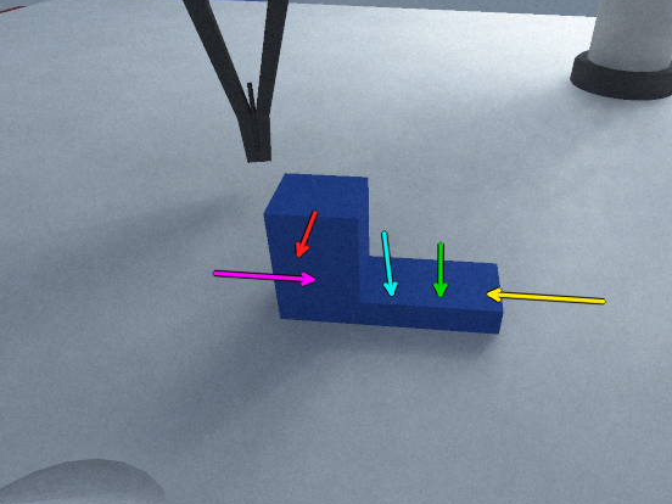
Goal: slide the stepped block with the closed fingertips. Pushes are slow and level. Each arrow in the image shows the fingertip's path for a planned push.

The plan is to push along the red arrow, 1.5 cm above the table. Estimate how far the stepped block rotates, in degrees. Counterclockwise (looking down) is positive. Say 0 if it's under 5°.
18
